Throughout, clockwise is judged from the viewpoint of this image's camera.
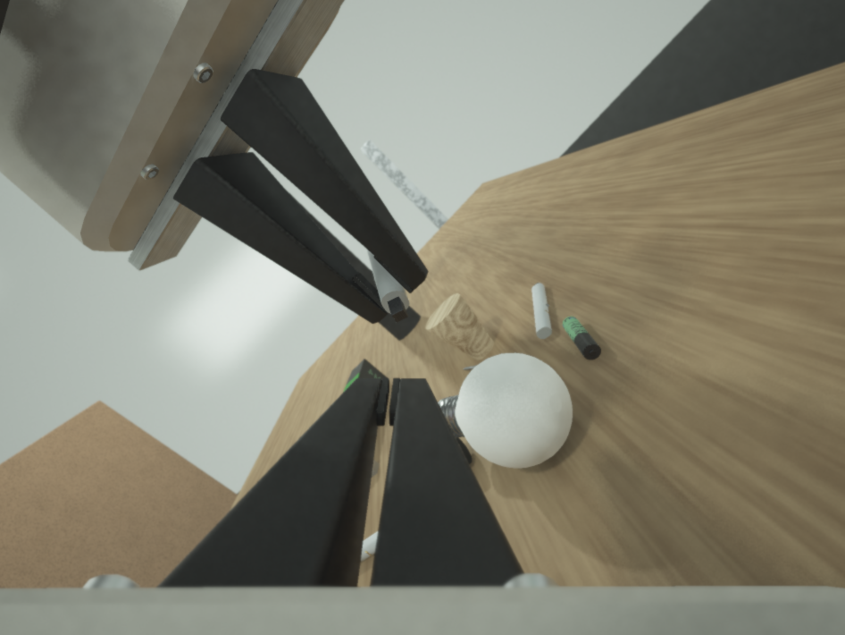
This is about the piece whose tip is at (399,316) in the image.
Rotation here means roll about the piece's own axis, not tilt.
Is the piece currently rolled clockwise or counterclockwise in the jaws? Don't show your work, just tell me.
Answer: Clockwise

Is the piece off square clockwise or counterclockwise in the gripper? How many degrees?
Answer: 25° clockwise
